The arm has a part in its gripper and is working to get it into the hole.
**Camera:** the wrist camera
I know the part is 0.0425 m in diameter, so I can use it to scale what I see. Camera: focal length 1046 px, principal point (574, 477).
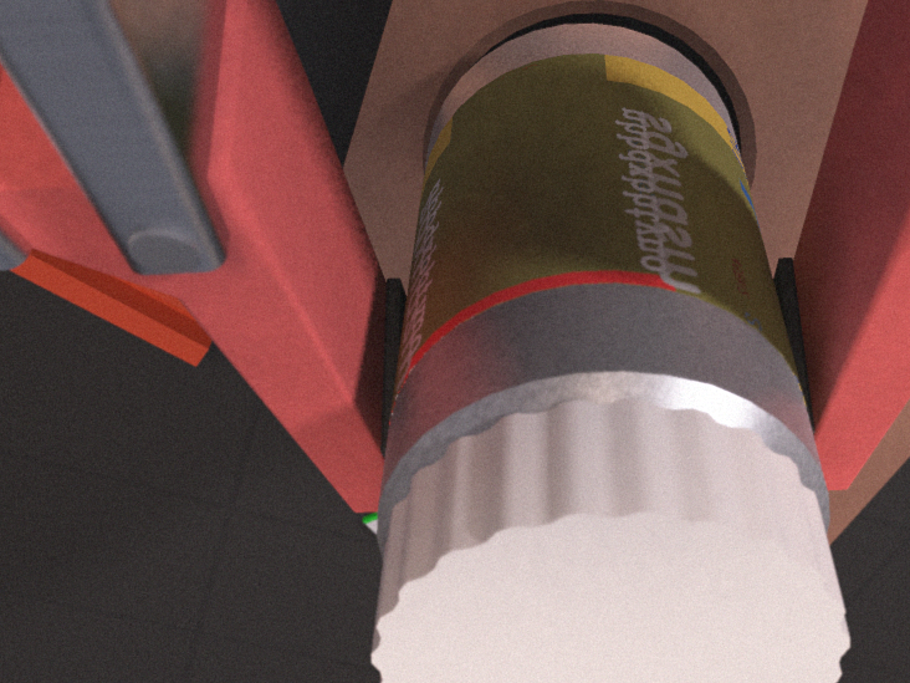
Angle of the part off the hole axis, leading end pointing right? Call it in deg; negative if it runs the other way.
0
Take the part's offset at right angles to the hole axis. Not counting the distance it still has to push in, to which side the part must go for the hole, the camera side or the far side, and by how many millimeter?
To the far side, 3.0 mm.
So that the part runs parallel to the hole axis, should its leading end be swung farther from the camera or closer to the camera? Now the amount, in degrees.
farther, 1 degree
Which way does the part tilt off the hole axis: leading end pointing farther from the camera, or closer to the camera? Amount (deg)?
closer, 1 degree
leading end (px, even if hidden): (582, 170)
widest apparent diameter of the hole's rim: 306 px
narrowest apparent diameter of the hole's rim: 278 px
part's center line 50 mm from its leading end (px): (596, 418)
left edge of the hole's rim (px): (438, 180)
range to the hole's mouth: 15.7 cm
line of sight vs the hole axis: 29 degrees
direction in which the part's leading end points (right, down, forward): [-0.03, -0.73, 0.69]
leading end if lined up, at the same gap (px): (590, 189)
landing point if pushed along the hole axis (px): (581, 152)
